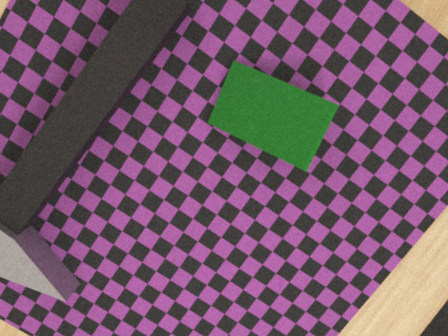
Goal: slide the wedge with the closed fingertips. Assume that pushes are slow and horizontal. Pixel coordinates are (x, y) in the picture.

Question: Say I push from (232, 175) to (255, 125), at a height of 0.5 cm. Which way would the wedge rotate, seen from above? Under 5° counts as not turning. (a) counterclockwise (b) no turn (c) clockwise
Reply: c

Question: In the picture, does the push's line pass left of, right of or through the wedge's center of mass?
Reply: Left of it

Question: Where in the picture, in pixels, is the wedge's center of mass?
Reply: (281, 119)

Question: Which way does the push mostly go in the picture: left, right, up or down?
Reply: up
